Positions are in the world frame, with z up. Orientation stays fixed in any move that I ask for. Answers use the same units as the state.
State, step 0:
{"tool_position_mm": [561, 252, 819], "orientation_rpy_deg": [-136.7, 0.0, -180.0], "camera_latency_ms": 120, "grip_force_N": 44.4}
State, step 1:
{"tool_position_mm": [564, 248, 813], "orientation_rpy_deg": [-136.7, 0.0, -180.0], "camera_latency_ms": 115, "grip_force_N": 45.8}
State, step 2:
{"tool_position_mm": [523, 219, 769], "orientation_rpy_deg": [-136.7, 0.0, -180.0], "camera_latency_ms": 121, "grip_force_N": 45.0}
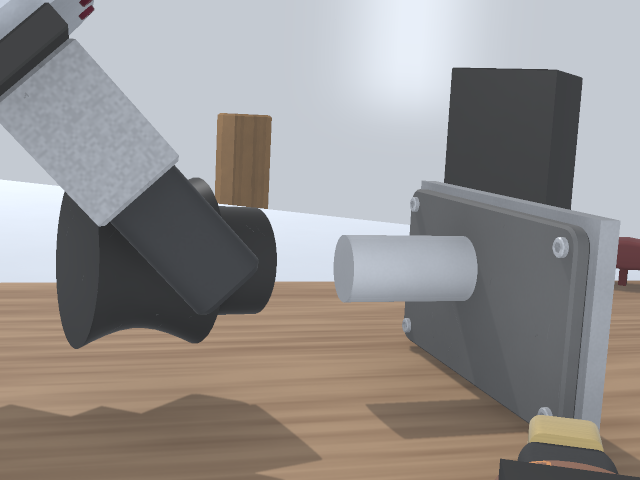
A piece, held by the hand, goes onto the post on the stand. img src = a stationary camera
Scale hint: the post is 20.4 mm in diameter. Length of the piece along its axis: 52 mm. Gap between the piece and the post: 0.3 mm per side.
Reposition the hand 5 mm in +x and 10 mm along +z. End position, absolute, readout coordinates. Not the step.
[528, 219, 779]
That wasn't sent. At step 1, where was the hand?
[564, 248, 813]
